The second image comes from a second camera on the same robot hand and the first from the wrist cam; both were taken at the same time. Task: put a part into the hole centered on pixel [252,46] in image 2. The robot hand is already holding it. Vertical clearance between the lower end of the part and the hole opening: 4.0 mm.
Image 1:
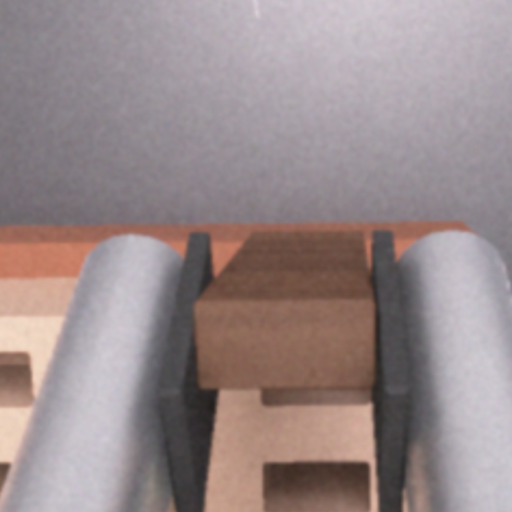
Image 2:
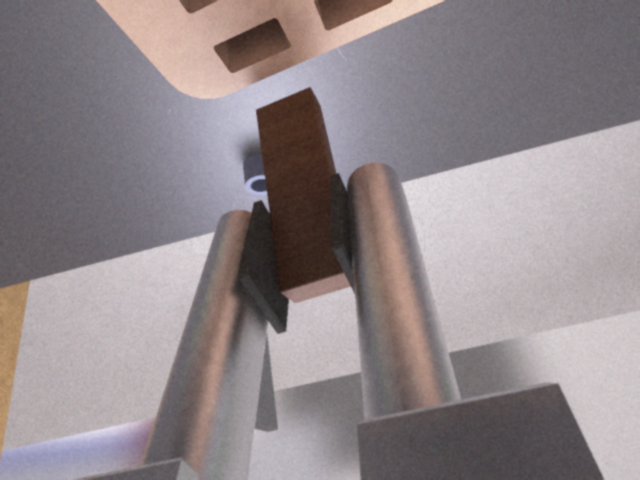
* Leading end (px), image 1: [307, 259]
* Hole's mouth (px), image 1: [315, 377]
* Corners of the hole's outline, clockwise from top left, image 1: [258, 349], [370, 348], [371, 405], [260, 406]
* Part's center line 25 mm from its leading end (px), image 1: [300, 287]
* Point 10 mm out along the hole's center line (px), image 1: [313, 395]
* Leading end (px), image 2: [288, 108]
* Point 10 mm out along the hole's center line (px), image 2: [256, 73]
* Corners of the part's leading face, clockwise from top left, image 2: [254, 109], [310, 85], [321, 106], [268, 128]
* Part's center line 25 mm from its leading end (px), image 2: [301, 175]
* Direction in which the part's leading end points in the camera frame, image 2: [-0.17, -0.86, 0.48]
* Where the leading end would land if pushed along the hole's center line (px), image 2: [286, 98]
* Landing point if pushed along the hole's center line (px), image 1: [308, 255]
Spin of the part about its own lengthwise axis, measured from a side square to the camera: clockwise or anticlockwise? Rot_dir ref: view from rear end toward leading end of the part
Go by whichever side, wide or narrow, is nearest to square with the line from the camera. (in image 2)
Anticlockwise
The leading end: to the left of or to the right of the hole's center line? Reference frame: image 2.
Right
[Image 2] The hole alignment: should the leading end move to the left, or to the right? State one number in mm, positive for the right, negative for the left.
-7.0
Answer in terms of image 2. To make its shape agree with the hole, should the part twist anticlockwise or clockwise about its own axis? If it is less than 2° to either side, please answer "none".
none
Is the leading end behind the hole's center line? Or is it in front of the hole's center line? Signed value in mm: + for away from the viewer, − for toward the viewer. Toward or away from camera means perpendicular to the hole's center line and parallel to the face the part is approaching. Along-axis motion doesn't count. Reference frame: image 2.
18.9
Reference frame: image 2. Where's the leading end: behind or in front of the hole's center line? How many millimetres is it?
Behind, 18.9 mm
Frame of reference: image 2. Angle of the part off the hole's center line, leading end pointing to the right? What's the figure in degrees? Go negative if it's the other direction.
0.0
